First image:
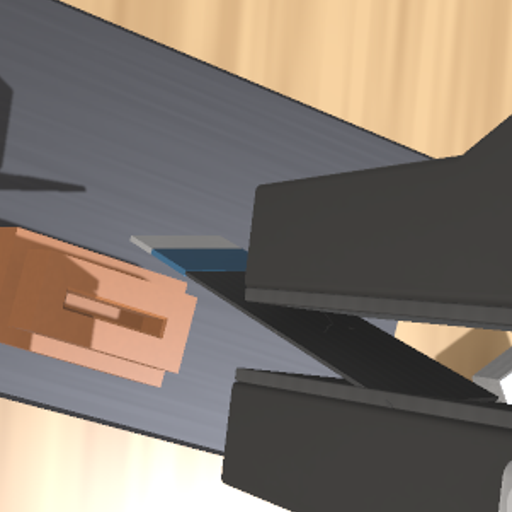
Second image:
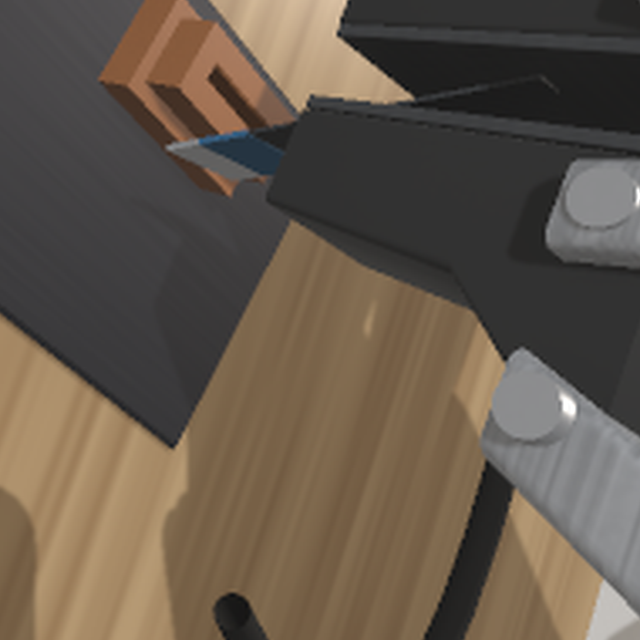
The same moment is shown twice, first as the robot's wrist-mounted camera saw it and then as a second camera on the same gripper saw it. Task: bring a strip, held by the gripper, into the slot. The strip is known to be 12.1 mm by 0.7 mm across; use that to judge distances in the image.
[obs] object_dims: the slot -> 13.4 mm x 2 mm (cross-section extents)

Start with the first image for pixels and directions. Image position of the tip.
(175, 237)
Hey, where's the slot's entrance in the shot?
(116, 313)
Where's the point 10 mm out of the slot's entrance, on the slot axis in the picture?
(172, 321)
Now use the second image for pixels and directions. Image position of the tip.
(200, 163)
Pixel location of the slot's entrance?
(240, 105)
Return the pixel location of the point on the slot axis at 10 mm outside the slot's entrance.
(315, 118)
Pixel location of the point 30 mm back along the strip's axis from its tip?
(478, 115)
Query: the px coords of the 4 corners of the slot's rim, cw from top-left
(216, 65), (269, 129), (262, 142), (209, 79)
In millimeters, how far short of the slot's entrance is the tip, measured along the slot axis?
2.1 mm
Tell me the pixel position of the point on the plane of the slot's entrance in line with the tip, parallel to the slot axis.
(186, 159)
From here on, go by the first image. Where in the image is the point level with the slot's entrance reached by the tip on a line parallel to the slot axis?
(163, 237)
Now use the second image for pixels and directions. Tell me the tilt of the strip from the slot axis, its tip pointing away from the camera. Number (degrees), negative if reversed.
-3
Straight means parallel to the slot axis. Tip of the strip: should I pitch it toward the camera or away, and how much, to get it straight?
Away, 3°
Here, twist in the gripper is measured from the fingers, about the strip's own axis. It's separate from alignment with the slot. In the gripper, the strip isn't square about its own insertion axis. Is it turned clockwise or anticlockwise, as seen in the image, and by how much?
anticlockwise, 8°
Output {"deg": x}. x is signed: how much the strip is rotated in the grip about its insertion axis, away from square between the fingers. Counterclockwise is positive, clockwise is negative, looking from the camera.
{"deg": 8}
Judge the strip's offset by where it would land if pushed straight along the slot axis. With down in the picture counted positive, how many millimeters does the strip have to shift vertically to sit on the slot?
-7.5 mm
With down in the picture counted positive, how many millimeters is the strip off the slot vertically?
7.5 mm
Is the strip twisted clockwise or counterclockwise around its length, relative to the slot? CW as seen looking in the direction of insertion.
Counterclockwise
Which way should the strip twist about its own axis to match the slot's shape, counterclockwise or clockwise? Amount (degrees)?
Clockwise, 16 degrees
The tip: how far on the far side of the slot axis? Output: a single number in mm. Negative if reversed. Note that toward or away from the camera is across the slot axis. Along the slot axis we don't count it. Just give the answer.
-7.6
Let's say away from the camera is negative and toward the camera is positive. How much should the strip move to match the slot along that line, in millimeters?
-7.6 mm
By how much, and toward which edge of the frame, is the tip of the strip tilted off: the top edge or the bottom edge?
20° toward the bottom edge
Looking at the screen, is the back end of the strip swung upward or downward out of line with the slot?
upward
